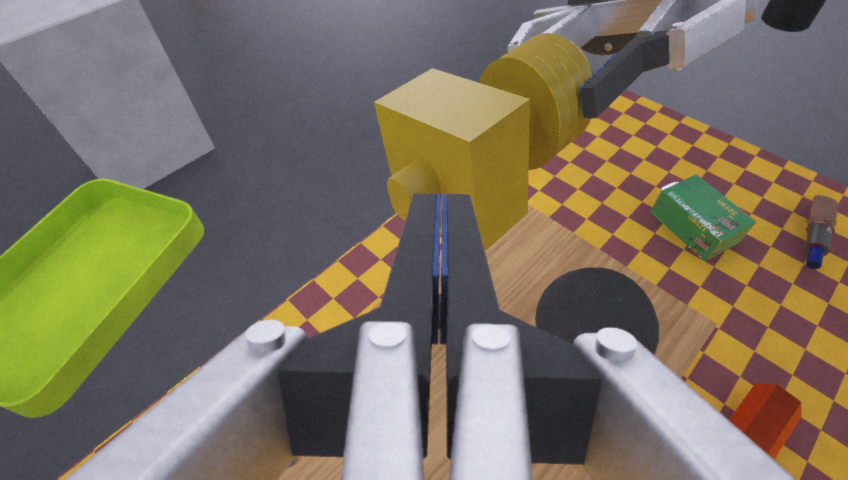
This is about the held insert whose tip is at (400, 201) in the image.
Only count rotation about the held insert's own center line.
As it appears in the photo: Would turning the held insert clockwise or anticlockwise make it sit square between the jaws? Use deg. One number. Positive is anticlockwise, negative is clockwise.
13
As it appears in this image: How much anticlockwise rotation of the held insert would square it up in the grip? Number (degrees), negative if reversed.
13
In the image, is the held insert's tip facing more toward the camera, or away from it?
Toward
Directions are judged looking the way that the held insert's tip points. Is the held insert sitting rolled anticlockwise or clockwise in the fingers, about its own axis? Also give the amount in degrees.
Anticlockwise, 13 degrees
